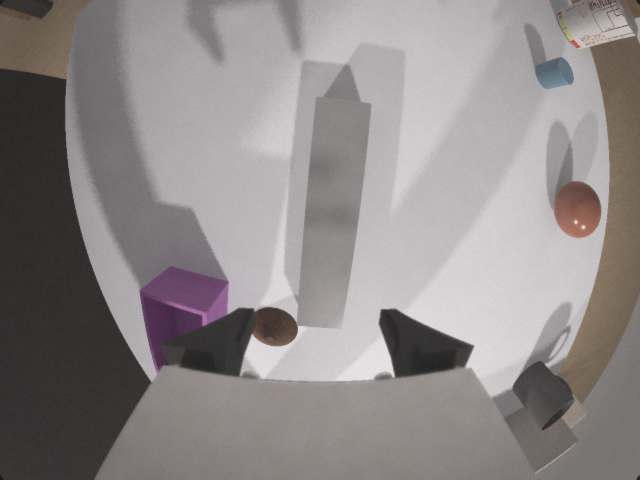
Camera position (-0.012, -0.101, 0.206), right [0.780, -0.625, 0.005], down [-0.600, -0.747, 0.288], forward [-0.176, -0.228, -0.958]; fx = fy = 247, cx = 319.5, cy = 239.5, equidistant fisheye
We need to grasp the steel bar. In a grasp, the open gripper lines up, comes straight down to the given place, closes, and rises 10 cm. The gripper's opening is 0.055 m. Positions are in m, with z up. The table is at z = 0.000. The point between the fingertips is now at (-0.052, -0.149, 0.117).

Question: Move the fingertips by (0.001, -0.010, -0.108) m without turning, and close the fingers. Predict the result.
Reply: It swings in the fingers, since they grip too far from its center of mass.

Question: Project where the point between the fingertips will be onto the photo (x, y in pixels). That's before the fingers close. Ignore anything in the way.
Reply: (326, 251)

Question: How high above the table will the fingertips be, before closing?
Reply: 0.008 m
